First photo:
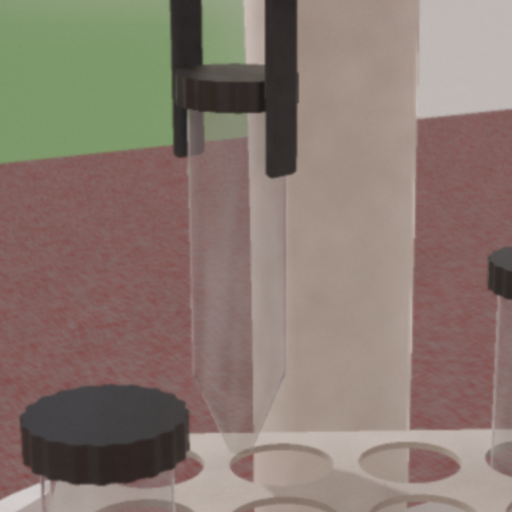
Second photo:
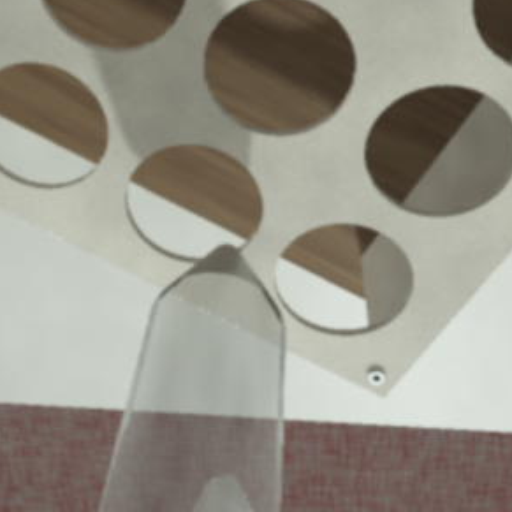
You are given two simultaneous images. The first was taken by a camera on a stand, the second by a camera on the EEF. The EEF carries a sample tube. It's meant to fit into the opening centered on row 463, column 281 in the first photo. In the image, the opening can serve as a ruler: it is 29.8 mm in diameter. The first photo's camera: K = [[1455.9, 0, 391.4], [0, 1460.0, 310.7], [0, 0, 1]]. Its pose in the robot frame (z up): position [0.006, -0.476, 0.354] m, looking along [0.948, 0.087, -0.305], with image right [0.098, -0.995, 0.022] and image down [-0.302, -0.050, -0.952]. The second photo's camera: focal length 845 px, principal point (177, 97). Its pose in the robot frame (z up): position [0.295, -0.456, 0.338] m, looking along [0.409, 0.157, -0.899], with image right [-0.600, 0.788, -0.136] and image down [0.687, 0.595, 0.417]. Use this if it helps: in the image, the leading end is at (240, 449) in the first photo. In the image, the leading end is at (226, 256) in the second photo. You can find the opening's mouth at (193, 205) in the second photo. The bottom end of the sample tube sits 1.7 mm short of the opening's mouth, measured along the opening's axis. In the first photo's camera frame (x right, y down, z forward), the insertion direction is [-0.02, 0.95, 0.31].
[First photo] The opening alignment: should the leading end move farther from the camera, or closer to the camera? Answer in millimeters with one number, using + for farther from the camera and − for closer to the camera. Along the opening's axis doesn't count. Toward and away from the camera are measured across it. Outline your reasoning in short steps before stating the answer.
The first photo: leading end at (240, 449), opening at (281, 463)
The second photo: leading end at (226, 256), opening at (193, 205)
Let g be the gap along the axis, d the offset away from the first photo's camera, and s the offset to the right in the first photo
s ≈ -11.8 mm
In the first photo it looks 4.2 mm out along the axis: 0.92 g + 0.4 d + 0.01 s = 4.2
In the second photo it looks 9.0 mm out along the axis: 0.54 g + 0.81 d - 0.24 s = 9.0
Solving: g = 1.9 mm, d = 6.3 mm
Final answer: -6.3
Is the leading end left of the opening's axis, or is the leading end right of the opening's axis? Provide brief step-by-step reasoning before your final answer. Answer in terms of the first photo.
Leading end at (240, 449), opening at (281, 463)
Gap along the axis ≈ 1.7 mm
Pushed straight in, it lands at (240, 455)
Its miss has a component of 41.2 px left
Scale that way ≈ 3.5 px/mm
Offset = 41.2 / 3.5 = 11.8 mm
Final answer: left
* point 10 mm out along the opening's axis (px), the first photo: (281, 431)
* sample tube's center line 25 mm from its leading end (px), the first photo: (239, 367)
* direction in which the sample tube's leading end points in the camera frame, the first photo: [-0.02, 0.95, 0.31]
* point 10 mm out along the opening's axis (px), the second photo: (187, 232)
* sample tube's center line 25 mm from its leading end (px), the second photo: (215, 334)
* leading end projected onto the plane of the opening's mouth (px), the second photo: (227, 252)
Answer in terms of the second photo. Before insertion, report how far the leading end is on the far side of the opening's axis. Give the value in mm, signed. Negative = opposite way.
10.0
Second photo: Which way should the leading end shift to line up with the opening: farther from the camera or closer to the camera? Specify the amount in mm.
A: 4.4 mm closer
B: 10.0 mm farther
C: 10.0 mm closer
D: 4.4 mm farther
C
